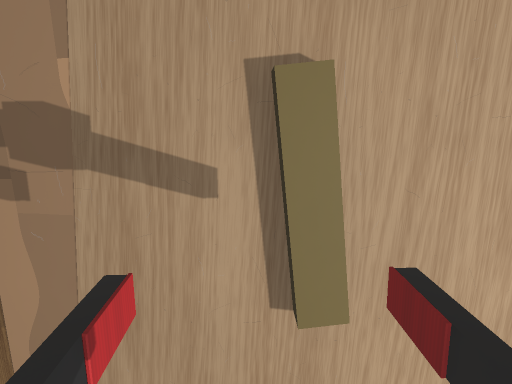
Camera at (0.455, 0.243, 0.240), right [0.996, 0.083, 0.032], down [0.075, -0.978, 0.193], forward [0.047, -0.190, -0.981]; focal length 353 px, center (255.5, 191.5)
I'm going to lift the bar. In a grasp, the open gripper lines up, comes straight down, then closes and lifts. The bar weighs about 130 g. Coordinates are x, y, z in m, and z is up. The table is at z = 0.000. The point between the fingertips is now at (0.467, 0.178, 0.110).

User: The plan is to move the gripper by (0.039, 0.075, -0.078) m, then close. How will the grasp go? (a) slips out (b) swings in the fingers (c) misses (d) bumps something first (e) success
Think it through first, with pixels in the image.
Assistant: Open fingertips: (246, 114) and (418, 112)
Their height above the table: 0.032 m
Way in: clear.
Between the pads: nothing. They close 0.007 m short of it.
Answer: c
